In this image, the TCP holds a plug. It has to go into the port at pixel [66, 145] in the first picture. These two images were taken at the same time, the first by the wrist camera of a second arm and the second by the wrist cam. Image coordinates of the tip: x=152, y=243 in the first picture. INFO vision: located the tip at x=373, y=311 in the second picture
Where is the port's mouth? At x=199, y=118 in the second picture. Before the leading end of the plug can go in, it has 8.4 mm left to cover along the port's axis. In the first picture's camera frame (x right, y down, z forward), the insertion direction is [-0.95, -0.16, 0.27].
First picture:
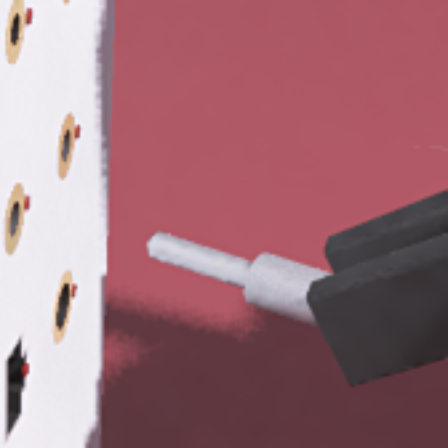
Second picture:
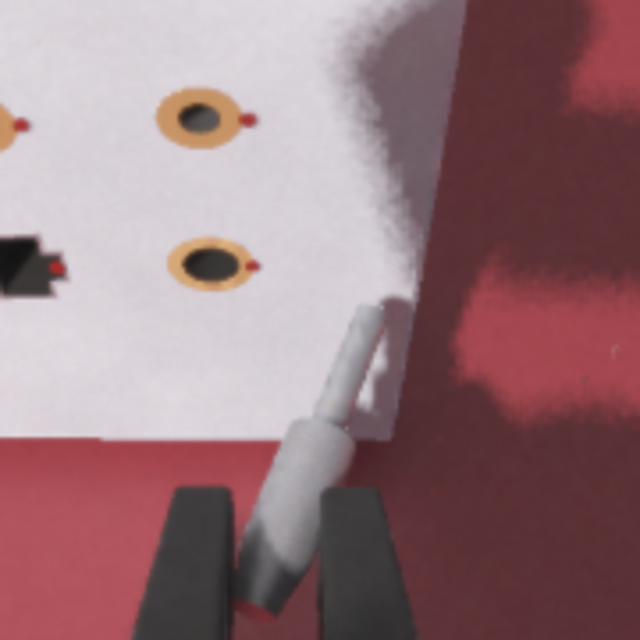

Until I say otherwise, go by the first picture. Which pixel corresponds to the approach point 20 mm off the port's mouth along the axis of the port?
x=212, y=163
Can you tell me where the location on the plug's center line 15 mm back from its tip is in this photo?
x=240, y=272
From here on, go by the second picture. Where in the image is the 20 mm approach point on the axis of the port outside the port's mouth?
x=189, y=267
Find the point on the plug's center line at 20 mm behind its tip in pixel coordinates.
x=315, y=454
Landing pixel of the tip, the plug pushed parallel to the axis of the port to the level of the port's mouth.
x=370, y=255
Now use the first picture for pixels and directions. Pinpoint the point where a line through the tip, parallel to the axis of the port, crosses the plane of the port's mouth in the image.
x=97, y=236
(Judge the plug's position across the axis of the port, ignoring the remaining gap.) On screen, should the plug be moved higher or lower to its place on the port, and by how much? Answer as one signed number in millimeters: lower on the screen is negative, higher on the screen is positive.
+12.1 mm
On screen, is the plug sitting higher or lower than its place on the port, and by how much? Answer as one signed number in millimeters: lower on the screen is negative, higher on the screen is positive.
-12.1 mm
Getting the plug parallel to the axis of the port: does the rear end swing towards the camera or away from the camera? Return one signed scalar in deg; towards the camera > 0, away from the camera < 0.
-18
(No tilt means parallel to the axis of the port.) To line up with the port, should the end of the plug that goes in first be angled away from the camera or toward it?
toward
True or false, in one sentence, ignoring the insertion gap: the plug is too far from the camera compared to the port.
True, it is too far from the camera.
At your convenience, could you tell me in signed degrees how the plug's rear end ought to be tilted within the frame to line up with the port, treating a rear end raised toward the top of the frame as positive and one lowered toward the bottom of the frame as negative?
+9°
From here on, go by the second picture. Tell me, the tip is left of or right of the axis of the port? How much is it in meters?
0.0189 m right
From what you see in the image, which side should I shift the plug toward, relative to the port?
The left
